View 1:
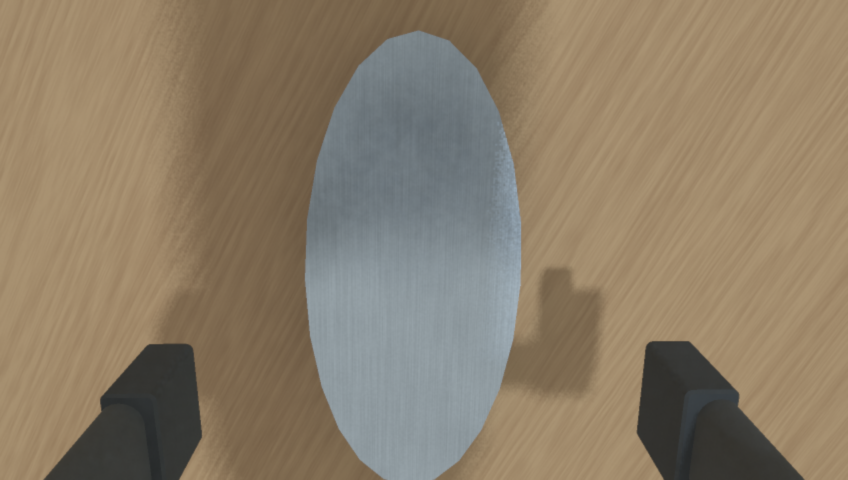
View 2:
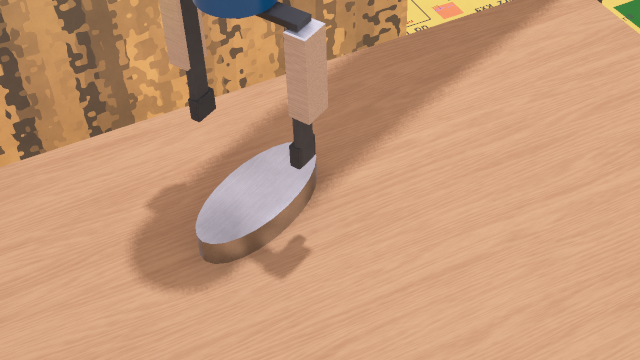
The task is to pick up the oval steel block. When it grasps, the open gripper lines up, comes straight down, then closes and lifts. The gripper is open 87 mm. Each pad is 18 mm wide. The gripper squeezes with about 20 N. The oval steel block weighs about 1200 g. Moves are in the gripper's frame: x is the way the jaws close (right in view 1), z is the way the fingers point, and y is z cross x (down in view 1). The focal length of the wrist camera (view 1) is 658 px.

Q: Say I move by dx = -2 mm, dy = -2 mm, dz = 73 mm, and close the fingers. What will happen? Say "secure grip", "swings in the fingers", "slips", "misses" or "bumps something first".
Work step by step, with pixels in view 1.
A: Open fingertips: (265, 264) and (552, 263)
Their height above the table: 10 mm
Way in: clear.
The fingers overlap it by 13 mm from their tips.
Width at the pads: 61 mm
Once gripped, the pads press on it head-on.
Weight: about 1200 g
Center of mass: (413, 267), 1 mm horizontally from the middle of where it's gripped
The pads can hold that.
Answer: secure grip

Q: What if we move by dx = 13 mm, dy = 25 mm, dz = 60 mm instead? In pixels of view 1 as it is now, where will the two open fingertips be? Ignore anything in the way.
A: (313, 365) and (606, 363)

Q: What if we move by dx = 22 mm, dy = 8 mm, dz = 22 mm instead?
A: (327, 375) and (698, 373)

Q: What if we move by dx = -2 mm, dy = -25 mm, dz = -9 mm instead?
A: (158, 290) and (662, 288)

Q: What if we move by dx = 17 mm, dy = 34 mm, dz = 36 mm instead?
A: (317, 439) and (645, 436)

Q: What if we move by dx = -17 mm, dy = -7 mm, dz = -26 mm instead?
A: (34, 433) and (594, 429)

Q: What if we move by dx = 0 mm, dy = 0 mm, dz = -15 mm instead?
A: (171, 436) and (669, 432)

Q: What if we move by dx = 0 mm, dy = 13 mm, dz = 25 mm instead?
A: (236, 388) and (600, 385)
